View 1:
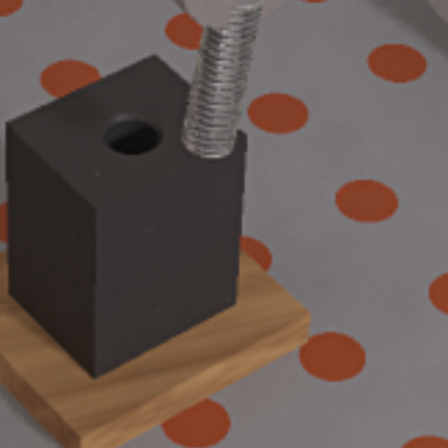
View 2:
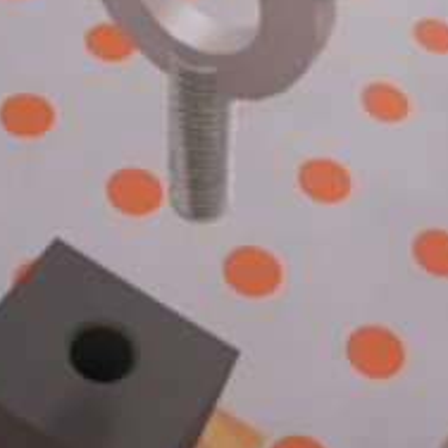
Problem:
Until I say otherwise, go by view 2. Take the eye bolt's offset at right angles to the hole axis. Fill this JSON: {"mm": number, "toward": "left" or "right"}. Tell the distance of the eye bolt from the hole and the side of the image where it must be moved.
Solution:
{"mm": 9.0, "toward": "left"}
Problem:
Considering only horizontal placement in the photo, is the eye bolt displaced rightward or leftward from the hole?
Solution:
It's displaced rightward.
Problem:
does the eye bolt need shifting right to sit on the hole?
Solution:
no
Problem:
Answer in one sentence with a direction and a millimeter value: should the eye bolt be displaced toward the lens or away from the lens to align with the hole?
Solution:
It should be displaced 22.3 mm toward the lens.
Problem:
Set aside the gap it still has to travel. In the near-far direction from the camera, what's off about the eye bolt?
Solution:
It's too far from the camera.
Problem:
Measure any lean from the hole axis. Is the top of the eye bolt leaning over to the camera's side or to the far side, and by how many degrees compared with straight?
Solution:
To the far side, 2.6 degrees.
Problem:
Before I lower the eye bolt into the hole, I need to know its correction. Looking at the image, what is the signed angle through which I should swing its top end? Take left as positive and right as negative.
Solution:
-9.0°
